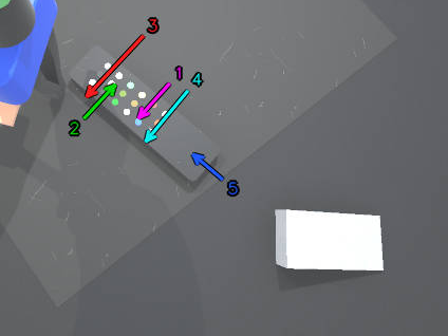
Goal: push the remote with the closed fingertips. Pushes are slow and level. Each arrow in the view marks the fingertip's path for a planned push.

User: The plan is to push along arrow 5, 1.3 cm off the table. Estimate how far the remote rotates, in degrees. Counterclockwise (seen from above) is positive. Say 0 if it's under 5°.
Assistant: 0
